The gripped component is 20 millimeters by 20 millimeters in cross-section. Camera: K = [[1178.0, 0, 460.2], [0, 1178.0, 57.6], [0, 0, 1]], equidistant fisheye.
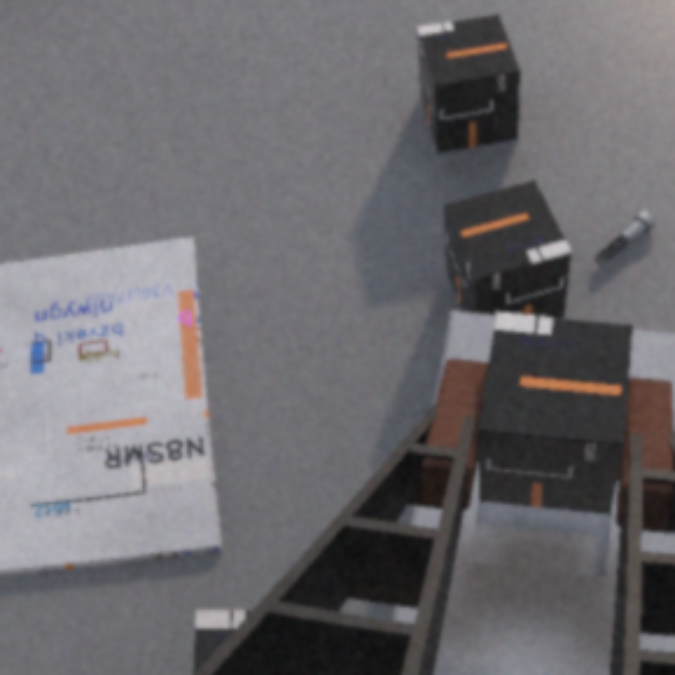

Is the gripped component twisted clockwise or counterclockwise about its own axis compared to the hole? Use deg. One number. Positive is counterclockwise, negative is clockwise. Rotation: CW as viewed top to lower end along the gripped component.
0
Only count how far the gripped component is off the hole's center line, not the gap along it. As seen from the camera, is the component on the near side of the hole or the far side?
far
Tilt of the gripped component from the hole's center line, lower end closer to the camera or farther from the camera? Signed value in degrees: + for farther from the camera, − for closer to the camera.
0
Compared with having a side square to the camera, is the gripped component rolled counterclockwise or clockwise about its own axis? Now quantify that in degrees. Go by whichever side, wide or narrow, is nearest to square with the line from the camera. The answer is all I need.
Clockwise, 1°
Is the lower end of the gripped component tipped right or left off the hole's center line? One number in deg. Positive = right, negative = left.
1
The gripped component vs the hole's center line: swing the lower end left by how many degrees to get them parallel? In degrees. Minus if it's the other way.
1
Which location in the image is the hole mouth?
x=545, y=509
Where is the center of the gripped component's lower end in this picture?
x=551, y=452
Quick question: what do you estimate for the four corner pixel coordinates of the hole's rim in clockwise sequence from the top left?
x=487, y=444, x=616, y=458, x=605, y=577, x=469, y=562
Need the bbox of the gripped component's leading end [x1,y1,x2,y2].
[479, 391, 619, 515]
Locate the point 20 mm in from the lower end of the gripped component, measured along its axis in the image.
x=557, y=388
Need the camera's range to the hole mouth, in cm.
20.5 cm
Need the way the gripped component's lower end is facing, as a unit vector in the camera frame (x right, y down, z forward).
[0.02, 0.72, 0.69]
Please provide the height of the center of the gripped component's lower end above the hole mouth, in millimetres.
19.5 mm
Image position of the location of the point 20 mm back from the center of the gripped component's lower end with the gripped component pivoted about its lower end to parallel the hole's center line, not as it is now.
x=558, y=389
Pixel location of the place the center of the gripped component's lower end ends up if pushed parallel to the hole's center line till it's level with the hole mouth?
x=545, y=503
